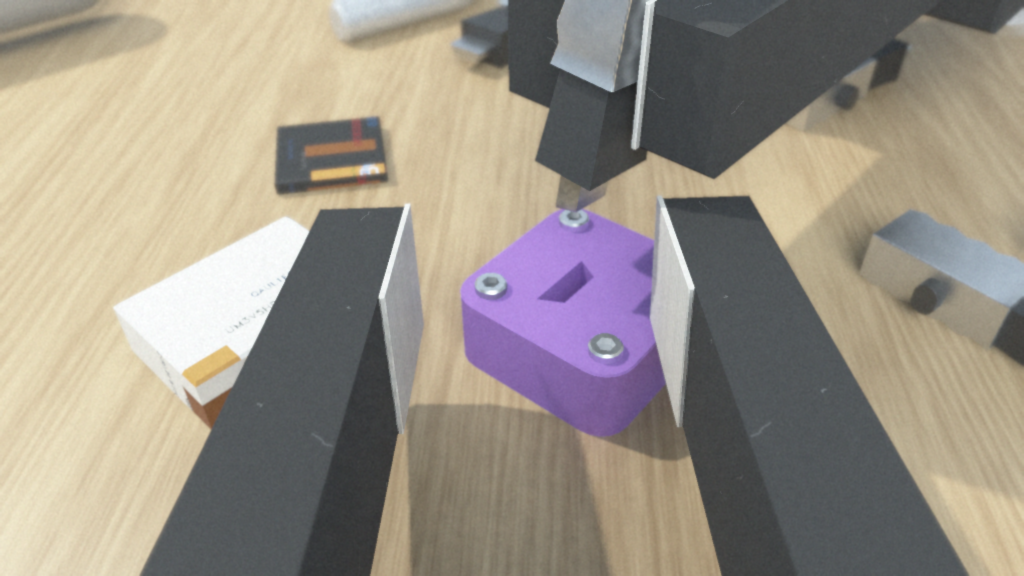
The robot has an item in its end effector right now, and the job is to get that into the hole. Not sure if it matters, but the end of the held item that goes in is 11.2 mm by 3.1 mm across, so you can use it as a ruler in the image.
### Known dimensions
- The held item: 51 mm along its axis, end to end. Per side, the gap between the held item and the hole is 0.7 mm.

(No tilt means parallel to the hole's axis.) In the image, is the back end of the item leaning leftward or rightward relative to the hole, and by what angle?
Rightward, 7°
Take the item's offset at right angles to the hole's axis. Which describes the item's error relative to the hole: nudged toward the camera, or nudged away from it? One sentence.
It's nudged away from the camera.
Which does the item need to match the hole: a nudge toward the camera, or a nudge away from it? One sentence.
It needs a nudge toward the camera.
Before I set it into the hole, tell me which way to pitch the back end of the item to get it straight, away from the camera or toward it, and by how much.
Toward the camera by 3°
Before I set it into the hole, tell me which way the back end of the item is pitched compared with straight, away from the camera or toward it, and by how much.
Away from the camera by 3°
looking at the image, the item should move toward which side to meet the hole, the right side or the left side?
the left side
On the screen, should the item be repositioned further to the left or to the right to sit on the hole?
It should be repositioned further to the left.
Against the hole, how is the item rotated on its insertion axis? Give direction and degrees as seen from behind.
Clockwise 3°
